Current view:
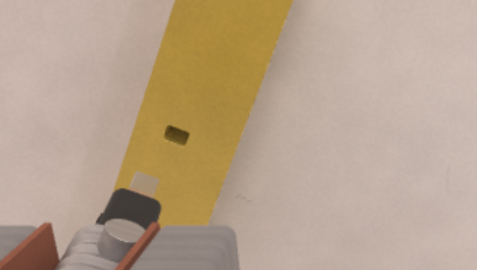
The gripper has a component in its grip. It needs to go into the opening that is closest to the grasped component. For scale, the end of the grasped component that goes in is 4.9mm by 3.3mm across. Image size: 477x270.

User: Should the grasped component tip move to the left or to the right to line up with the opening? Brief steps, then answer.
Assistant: Tip at (145, 181), opening at (176, 135)
Gap along the axis ≈ 22.9 mm
Pushed straight in, it lands at (170, 144)
Its miss has a component of 6.4 px to the left
Scale that way ≈ 4.25 px/mm
Offset = 6.4 / 4.25 = 1.5 mm
Answer: Right
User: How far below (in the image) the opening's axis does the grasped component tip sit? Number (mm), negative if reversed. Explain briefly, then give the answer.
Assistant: Tip at (145, 181), opening at (176, 135)
Gap along the axis ≈ 22.9 mm
Pushed straight in, it lands at (170, 144)
Its miss has a component of 8.3 px toward the bottom of the picture
Scale that way ≈ 3.94 px/mm
Offset = 8.3 / 3.94 = 2.1 mm
Answer: 2.1
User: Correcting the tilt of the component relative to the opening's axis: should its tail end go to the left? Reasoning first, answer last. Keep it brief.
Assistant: Tip at (145, 181)
30 mm back along its center line: (117, 250)
If it were straight, that would be at (97, 250)
The difference has a component of 19.2 px to the right
At about 6.11 px/mm, that's 19.2 / 6.11 = 3.1 mm
Its tail end leans asin(3.1 / 30) = 6° that way, so its tip points to the left
Answer: Yes
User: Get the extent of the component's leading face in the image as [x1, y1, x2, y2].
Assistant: [131, 170, 159, 192]
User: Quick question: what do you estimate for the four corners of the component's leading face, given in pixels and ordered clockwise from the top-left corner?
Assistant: (136, 170), (159, 178), (154, 192), (131, 183)
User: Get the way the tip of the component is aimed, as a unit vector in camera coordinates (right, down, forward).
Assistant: [-0.20, -0.37, 0.91]
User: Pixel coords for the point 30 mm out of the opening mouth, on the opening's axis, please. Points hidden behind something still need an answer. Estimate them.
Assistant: (142, 185)
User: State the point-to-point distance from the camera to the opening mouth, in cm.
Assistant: 17.1 cm
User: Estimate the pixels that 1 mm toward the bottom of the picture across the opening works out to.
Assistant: 4.0
